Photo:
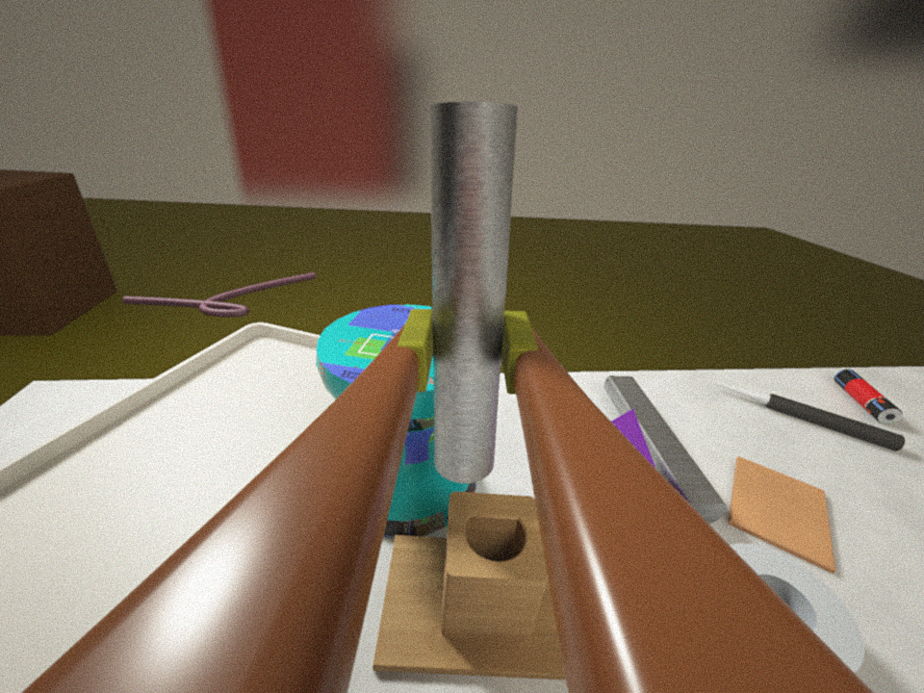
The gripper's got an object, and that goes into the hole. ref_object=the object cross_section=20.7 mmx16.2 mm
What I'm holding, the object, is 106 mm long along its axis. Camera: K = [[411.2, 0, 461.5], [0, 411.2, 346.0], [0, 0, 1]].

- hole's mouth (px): (495, 531)
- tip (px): (464, 461)
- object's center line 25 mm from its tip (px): (466, 400)
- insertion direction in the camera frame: [-0.07, 0.86, 0.50]
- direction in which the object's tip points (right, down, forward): [-0.02, 0.90, 0.43]
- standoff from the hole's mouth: 20.5 mm
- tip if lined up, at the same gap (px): (502, 491)
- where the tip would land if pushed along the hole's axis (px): (460, 501)
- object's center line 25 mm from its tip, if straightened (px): (470, 403)
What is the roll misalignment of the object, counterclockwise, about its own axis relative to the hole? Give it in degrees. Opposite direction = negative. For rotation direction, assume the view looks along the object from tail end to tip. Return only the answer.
-1
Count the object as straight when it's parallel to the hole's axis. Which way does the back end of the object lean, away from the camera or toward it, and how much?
Away from the camera, 4 degrees.
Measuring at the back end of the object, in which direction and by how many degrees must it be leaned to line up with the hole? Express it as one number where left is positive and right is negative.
-4°
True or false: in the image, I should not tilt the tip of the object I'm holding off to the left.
False
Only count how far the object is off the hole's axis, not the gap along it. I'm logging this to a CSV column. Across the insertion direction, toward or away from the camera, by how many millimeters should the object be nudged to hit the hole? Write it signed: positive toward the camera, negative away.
10.0
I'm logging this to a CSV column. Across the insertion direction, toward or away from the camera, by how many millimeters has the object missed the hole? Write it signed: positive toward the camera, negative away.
-10.0
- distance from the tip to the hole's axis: 17.0 mm
